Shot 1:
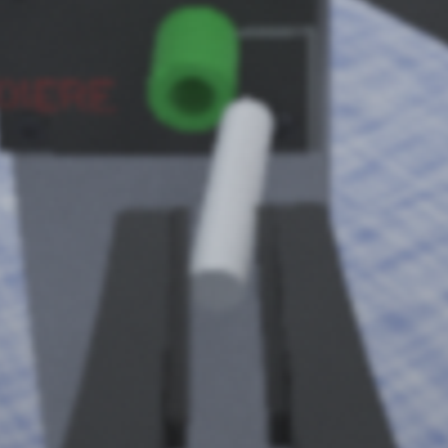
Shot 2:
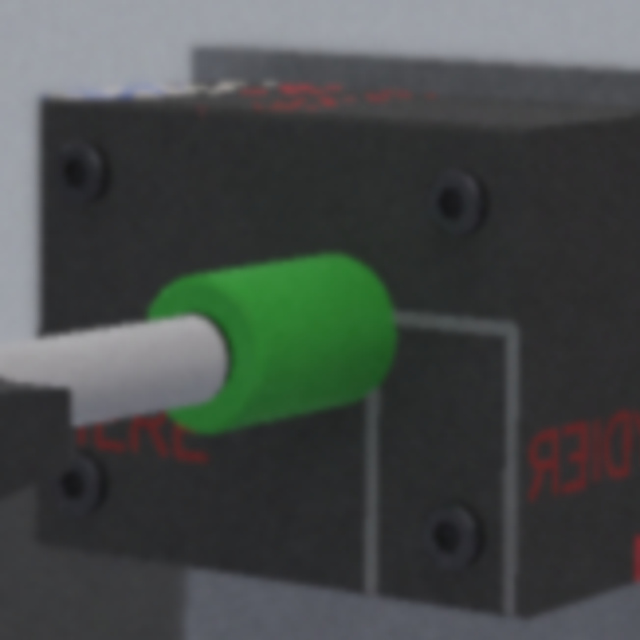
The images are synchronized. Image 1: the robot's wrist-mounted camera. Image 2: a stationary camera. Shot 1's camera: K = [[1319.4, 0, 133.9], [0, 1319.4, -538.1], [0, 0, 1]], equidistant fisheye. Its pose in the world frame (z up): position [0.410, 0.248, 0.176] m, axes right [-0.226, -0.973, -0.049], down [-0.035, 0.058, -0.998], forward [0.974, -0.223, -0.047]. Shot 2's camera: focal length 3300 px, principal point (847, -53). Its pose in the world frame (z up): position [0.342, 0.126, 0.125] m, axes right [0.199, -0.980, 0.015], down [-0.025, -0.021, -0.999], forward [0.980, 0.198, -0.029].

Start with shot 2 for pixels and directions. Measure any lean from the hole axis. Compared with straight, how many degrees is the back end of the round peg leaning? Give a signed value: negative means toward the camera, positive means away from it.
+5°
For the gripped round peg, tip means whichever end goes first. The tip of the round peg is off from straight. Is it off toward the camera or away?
toward
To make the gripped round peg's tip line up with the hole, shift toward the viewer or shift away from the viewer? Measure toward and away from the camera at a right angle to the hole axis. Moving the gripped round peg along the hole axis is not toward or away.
Away
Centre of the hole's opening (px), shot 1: (192, 96)
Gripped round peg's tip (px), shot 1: (247, 121)
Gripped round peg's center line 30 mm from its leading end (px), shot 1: (218, 274)
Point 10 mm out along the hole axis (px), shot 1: (188, 138)
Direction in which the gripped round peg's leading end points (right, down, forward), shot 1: [0.17, -0.06, 0.98]
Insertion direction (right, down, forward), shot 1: [0.08, -0.05, 1.00]
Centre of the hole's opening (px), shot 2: (198, 355)
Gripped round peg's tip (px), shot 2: (194, 359)
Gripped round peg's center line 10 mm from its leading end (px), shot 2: (76, 379)
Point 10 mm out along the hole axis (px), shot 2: (97, 374)
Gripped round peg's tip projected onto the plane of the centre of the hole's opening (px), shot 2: (279, 343)
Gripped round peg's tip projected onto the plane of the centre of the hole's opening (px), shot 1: (247, 86)
